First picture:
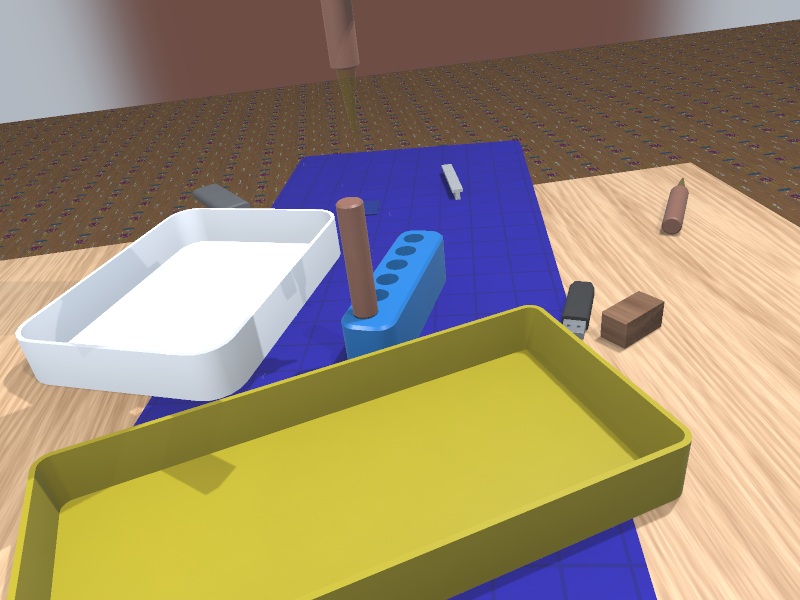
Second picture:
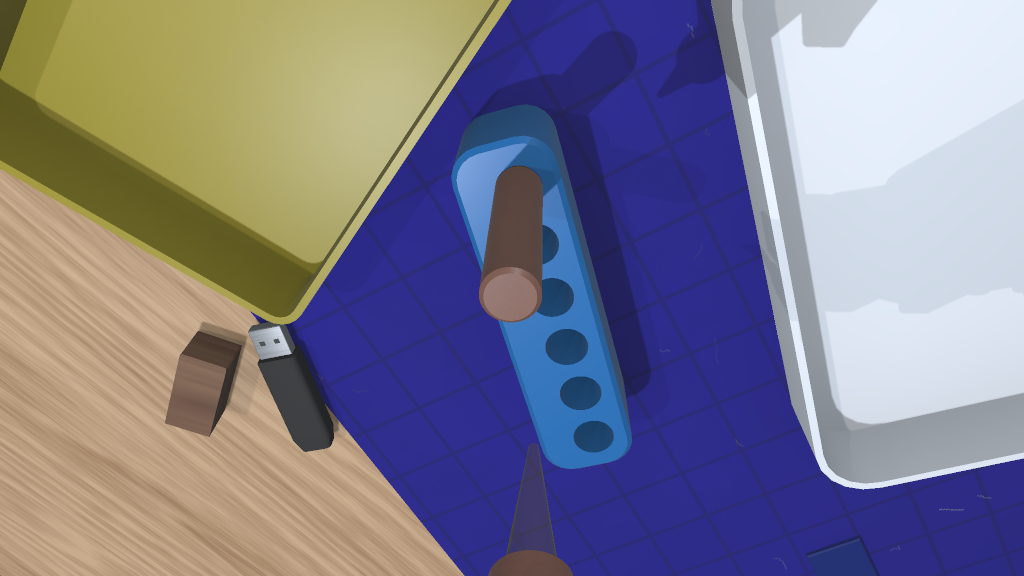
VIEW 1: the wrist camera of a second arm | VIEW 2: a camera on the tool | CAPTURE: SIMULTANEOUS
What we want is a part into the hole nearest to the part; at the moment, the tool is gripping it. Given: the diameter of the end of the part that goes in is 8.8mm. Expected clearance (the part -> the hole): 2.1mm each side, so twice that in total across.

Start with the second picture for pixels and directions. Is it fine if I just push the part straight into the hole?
Yes. It's lined up and straight, so push it straight in.

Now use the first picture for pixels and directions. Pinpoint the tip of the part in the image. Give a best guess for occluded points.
[354, 135]

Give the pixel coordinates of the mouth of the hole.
[377, 295]

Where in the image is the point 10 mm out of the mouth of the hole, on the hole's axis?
[374, 279]

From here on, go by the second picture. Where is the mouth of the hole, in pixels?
[536, 244]

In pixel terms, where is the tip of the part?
[533, 446]

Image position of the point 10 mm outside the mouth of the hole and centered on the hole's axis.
[535, 260]

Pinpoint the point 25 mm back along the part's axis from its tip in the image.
[531, 548]

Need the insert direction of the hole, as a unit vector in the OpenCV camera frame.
[0.04, -0.48, 0.88]

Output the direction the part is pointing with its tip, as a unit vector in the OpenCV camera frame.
[0.04, -0.48, 0.88]

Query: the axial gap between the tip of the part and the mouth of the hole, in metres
0.0878 m

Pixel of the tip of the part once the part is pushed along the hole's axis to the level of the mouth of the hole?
[537, 245]

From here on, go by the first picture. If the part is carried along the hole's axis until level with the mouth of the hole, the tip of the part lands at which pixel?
[376, 294]
